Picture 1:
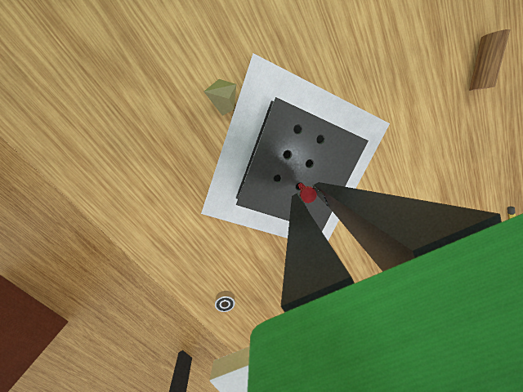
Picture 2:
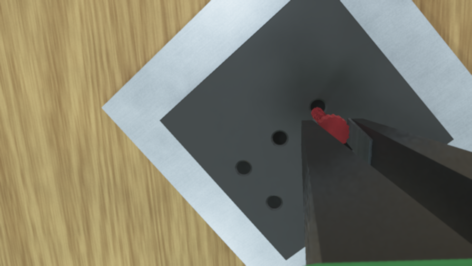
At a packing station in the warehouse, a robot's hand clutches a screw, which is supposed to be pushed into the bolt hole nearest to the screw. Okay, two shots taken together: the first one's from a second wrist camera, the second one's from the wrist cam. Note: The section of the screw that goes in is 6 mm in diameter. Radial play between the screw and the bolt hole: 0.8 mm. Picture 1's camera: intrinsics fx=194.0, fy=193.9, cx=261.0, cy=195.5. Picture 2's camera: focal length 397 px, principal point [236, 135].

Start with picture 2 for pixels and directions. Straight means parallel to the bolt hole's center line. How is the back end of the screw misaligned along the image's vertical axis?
Tilted down
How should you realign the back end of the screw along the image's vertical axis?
Tilt it up
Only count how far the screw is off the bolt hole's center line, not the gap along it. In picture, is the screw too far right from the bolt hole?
No
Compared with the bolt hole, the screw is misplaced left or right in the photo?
Left
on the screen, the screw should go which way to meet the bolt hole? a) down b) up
b
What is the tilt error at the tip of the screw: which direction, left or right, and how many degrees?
Left, 7°
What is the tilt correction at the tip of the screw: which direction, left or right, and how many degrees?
Right, 7°
